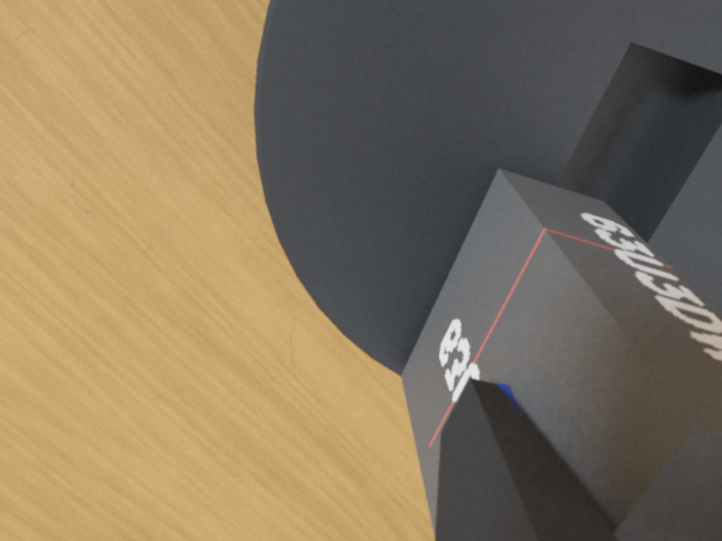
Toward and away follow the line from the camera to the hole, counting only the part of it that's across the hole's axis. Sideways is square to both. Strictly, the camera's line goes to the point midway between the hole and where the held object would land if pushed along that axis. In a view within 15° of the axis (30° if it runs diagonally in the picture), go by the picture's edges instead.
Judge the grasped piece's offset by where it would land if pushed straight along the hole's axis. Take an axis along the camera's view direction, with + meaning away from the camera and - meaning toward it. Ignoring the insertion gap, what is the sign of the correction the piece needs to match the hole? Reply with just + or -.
-

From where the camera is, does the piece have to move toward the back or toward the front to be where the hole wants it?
front

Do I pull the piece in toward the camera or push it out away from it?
Pull it in toward the camera, 1.7 mm.

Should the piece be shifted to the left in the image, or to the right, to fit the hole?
It should be shifted to the right.

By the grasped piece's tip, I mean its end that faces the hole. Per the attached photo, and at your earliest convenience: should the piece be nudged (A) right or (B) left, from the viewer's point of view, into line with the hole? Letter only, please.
A

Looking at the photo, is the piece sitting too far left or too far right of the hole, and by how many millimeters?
Too far left, 21.4 mm
